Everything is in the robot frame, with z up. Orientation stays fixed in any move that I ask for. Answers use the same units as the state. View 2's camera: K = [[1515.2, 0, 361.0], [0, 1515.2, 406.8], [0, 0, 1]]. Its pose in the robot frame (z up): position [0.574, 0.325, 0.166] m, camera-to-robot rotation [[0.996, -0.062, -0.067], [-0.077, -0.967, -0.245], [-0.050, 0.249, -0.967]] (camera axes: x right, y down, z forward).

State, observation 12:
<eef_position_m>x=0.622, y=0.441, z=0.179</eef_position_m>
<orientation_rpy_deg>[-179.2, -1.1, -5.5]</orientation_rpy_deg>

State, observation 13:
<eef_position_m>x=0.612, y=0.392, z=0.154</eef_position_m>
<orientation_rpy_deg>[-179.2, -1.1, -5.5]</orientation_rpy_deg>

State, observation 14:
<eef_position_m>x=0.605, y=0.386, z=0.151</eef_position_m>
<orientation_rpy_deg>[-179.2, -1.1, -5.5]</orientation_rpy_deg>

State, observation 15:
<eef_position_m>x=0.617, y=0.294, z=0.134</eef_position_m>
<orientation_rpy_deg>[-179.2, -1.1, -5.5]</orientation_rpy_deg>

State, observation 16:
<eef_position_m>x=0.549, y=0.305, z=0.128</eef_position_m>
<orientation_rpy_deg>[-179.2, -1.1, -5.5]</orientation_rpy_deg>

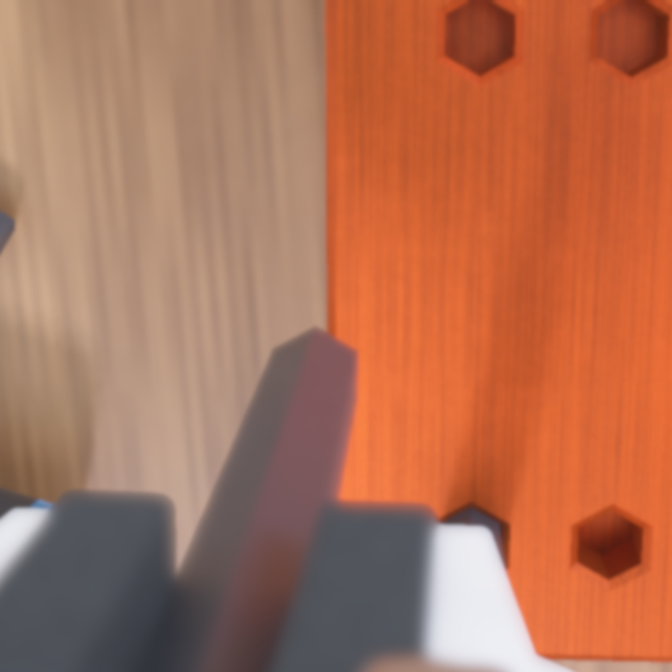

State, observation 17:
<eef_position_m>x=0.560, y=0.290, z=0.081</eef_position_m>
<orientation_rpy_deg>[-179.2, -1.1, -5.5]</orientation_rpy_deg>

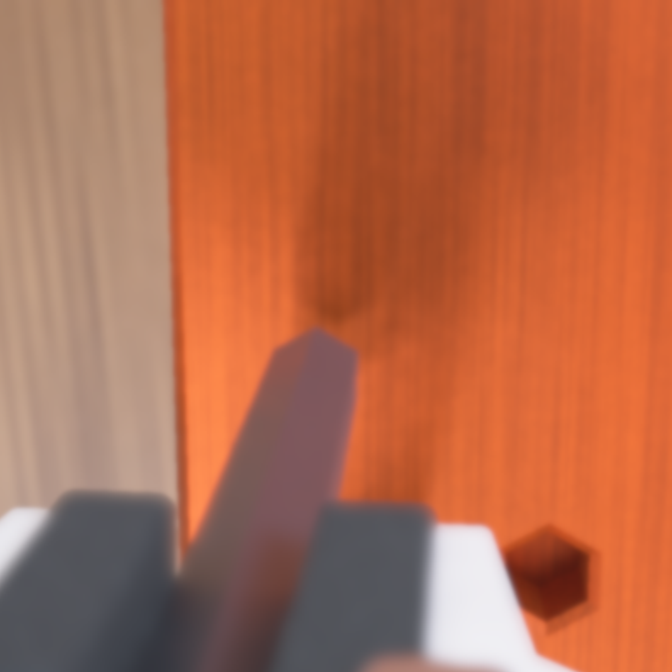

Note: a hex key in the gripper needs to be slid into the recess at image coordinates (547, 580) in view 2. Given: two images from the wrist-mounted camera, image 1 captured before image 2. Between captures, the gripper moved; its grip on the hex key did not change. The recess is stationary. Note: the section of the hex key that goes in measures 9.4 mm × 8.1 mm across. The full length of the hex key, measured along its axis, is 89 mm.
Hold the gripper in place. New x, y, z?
x=0.560, y=0.290, z=0.081
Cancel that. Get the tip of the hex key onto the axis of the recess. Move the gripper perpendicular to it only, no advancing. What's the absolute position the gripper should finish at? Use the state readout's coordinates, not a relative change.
x=0.581, y=0.265, z=0.081
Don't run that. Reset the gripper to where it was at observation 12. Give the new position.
x=0.622, y=0.441, z=0.179
